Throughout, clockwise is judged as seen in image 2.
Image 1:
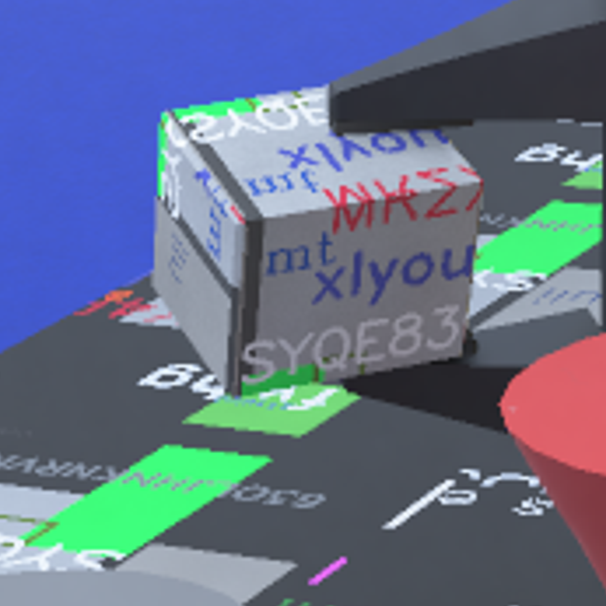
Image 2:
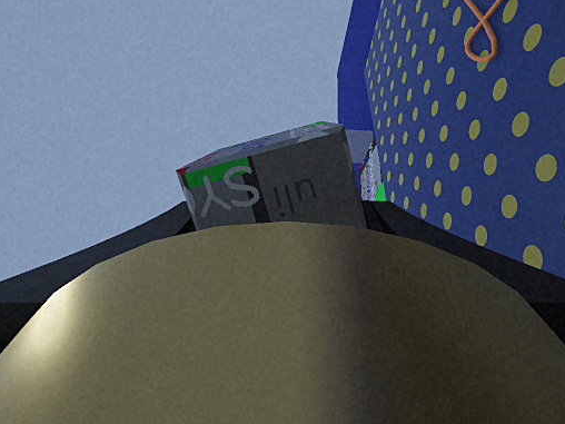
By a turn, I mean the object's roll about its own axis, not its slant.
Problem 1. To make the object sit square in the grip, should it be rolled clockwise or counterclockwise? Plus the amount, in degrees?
15 degrees clockwise
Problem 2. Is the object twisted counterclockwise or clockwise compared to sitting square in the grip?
Counterclockwise
